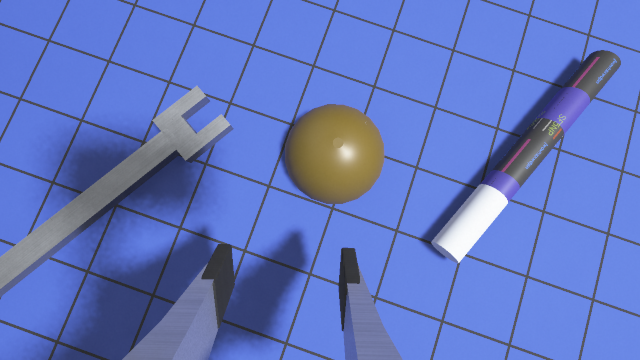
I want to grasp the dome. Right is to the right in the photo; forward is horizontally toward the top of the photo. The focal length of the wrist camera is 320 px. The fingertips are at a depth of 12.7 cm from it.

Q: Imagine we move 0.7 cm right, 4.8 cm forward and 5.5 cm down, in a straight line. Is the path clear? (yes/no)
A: no

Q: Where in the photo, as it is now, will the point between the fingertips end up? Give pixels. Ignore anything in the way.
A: [308, 168]

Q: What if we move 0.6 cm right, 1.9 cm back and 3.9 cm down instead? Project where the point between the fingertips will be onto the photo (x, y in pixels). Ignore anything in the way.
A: [304, 294]

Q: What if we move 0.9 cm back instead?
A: [286, 290]
